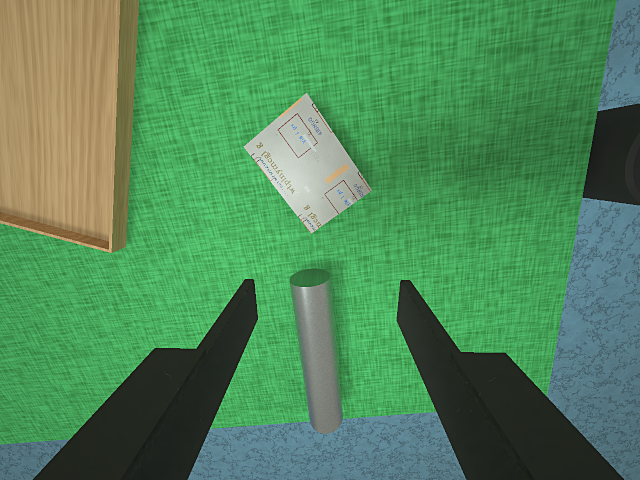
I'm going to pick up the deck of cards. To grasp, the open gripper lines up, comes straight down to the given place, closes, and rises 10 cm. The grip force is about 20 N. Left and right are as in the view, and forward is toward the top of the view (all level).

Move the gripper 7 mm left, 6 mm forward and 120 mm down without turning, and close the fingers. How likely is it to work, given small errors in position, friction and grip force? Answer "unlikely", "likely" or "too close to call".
unlikely

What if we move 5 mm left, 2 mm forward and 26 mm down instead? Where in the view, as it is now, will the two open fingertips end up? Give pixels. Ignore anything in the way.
[260, 271] and [376, 272]

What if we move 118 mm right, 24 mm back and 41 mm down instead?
[455, 300] and [560, 301]
